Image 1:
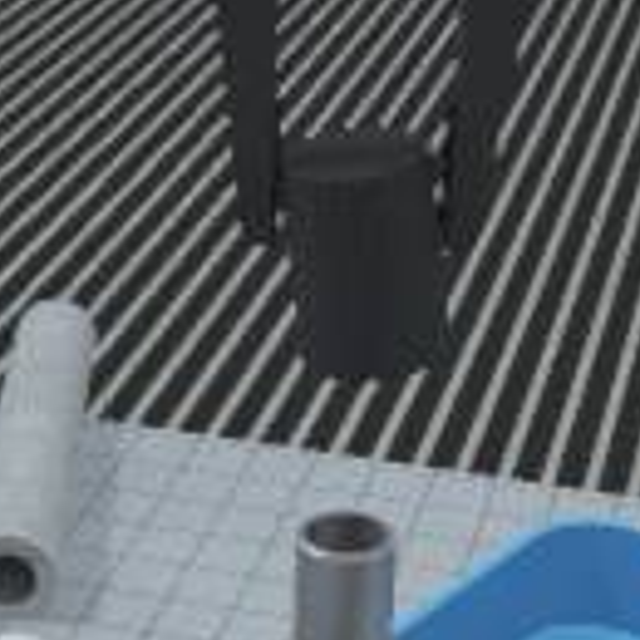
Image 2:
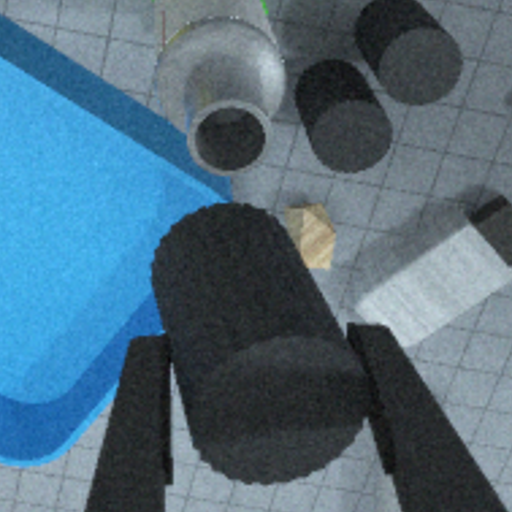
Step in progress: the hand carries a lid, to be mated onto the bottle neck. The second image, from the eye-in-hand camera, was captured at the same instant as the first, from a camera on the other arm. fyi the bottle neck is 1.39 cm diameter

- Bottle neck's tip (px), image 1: [346, 533]
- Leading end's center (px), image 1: [376, 349]
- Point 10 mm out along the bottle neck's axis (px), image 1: [350, 468]
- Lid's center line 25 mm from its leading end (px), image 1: [356, 178]
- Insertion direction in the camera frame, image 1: [-0.05, 0.94, 0.35]
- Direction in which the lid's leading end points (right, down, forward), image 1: [0.10, 0.93, 0.36]
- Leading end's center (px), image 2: [222, 266]
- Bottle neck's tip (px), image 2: [230, 139]
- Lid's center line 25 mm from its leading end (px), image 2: [272, 390]
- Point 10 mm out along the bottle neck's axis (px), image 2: [235, 169]
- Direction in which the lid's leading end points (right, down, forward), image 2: [-0.14, -0.36, 0.92]
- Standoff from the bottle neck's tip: 24 mm
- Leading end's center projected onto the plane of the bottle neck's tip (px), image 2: [212, 181]
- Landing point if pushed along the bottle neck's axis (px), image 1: [367, 508]
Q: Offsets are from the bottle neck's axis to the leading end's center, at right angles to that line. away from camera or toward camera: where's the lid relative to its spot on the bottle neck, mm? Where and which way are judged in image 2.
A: away from camera, 7 mm
